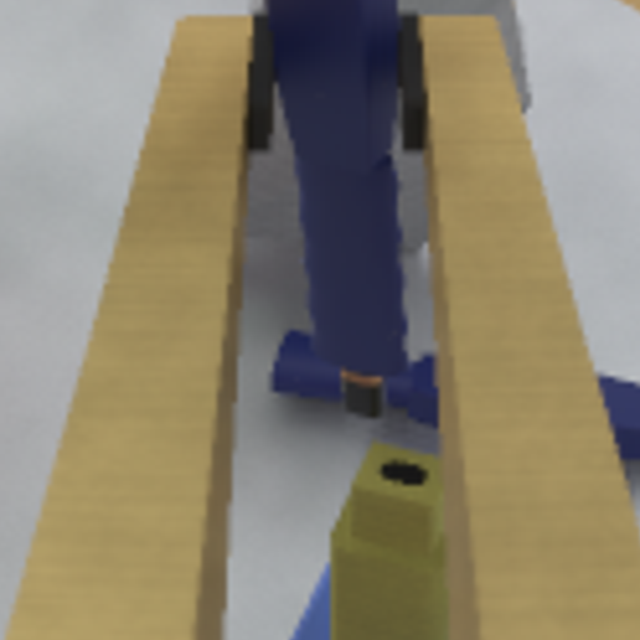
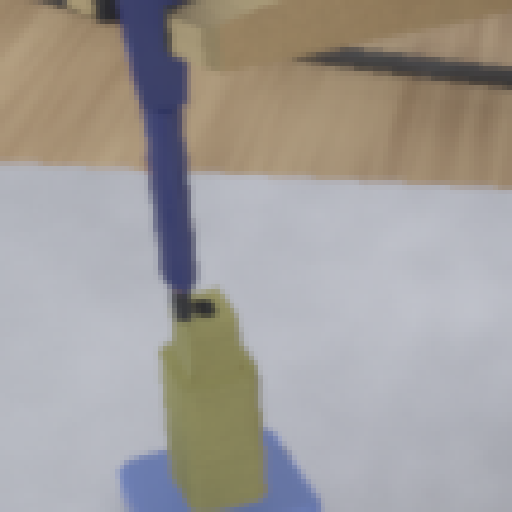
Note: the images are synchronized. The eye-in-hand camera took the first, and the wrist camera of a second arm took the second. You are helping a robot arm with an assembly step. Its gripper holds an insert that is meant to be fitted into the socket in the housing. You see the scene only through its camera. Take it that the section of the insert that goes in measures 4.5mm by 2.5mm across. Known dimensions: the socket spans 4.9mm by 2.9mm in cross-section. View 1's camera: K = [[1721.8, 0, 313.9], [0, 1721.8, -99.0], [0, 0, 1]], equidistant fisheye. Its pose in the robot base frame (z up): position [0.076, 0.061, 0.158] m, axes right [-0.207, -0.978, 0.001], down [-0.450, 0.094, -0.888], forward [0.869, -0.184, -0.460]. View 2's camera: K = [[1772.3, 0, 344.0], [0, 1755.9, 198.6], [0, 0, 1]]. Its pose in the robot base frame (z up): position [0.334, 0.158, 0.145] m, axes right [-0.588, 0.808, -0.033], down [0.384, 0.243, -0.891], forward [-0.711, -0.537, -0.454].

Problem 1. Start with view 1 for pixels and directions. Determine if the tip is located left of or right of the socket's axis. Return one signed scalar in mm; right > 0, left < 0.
-4.1
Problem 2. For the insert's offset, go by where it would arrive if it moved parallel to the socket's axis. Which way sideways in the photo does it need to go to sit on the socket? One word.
right
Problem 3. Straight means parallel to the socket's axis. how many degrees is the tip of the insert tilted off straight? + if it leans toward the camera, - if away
+4°
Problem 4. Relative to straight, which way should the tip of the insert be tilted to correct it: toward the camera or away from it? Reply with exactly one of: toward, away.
away
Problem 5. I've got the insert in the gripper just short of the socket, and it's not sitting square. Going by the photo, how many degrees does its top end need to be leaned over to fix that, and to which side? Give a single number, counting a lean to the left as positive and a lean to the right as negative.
-5°
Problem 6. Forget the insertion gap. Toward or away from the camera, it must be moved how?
Toward the camera
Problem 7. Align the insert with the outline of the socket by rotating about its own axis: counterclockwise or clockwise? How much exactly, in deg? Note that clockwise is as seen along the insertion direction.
Can't tell exactly from this view: probably between 3° clockwise and 32° counterclockwise. A closer look or another angle would help.
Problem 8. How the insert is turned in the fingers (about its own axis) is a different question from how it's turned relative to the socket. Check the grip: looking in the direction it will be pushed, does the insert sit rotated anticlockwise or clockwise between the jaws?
It sits rotated clockwise between the jaws.
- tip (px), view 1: (364, 408)
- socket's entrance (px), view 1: (403, 473)
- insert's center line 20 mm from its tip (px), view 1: (351, 248)
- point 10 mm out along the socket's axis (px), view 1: (406, 402)
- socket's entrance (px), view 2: (204, 308)
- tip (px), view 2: (182, 312)
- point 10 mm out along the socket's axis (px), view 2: (198, 238)
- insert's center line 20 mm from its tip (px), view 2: (168, 174)
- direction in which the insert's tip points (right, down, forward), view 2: [0.03, 0.84, 0.54]
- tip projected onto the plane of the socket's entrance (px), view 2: (184, 336)
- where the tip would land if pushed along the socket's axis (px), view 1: (363, 431)
